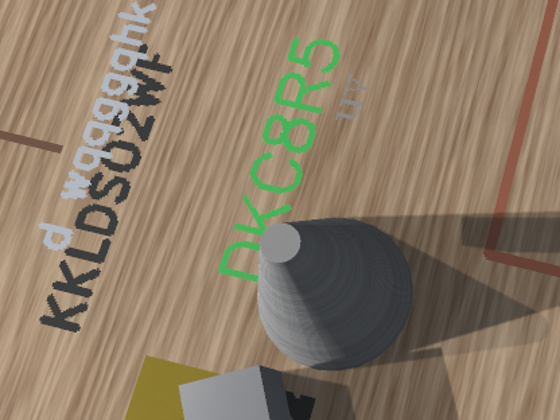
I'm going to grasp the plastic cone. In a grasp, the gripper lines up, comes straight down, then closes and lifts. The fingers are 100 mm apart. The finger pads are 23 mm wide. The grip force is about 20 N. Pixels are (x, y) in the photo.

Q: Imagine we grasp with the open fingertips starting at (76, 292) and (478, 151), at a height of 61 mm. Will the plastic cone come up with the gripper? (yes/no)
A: yes
